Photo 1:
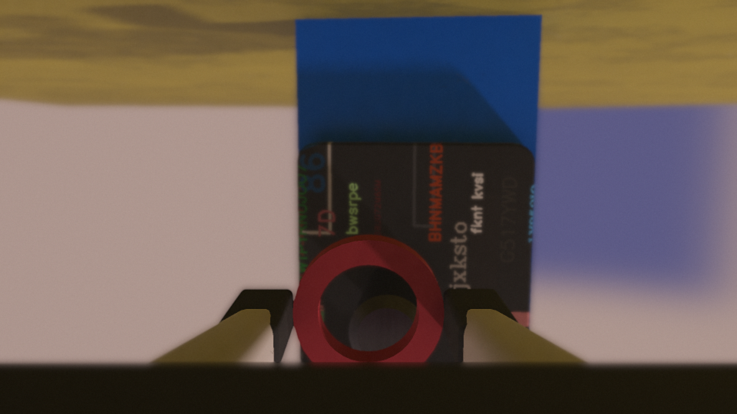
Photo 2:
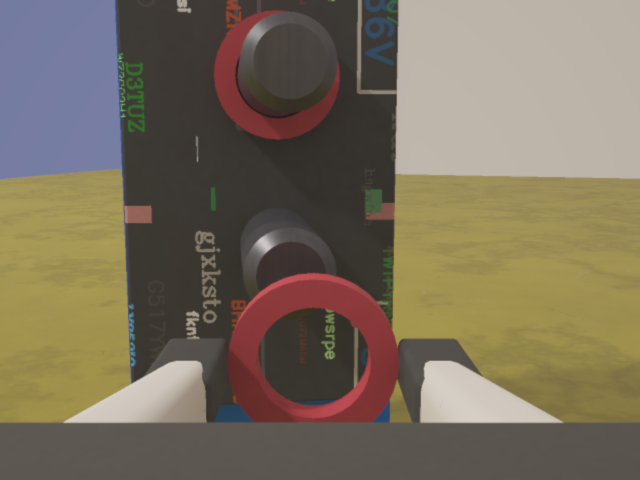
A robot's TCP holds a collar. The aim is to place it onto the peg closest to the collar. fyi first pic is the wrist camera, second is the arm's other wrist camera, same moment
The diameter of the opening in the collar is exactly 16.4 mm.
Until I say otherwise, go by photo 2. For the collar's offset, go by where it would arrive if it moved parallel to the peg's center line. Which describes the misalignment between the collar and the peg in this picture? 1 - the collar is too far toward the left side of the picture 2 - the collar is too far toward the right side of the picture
2

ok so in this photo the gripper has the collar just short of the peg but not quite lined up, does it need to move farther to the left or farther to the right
farther to the left

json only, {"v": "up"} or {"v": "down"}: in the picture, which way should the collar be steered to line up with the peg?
{"v": "up"}

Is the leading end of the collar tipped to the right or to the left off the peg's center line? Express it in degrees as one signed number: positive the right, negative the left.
6.7

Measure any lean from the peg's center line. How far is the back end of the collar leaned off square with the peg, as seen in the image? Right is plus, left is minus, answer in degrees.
-6.7°
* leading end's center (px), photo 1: [368, 305]
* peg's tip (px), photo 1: [387, 337]
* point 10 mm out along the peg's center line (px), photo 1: [382, 357]
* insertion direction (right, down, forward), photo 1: [0.12, -0.14, 0.98]
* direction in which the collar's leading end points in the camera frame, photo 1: [0.00, -0.15, 0.99]
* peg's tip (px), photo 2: [291, 276]
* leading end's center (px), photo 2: [313, 353]
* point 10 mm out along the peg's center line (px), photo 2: [297, 289]
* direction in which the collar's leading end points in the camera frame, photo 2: [0.00, -0.15, 0.99]
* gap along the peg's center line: 11.0 mm
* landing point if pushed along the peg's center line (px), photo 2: [305, 332]
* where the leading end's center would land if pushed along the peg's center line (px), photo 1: [375, 287]
